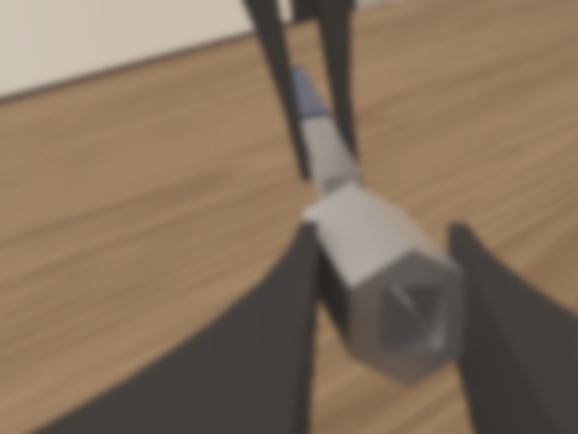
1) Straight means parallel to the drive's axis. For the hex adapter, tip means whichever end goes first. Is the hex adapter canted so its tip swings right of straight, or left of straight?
Left

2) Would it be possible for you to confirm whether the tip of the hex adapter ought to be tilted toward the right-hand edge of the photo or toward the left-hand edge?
It ought to be tilted toward the right-hand edge.

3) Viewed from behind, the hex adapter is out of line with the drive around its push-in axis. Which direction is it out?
Clockwise

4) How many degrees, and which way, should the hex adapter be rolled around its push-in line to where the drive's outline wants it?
11.1° counterclockwise.

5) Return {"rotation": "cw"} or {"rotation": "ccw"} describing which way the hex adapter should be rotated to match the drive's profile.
{"rotation": "ccw"}

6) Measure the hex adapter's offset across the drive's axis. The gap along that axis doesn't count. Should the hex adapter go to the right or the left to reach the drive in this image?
The right

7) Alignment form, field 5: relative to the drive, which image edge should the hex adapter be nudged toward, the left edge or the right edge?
Right edge

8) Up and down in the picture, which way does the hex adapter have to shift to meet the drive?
Up

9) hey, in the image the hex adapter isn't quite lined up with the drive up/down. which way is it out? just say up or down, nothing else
down

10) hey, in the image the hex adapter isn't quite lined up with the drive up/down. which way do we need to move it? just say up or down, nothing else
up
